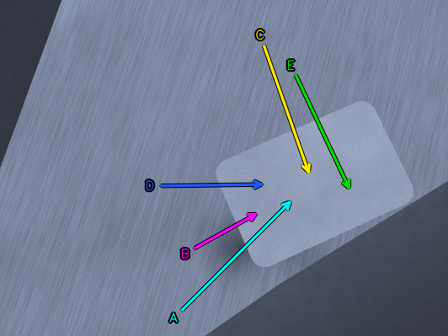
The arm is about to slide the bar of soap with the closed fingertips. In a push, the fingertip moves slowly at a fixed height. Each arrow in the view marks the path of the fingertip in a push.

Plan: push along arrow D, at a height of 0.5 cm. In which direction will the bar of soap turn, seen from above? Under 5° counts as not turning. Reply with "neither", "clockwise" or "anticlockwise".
neither
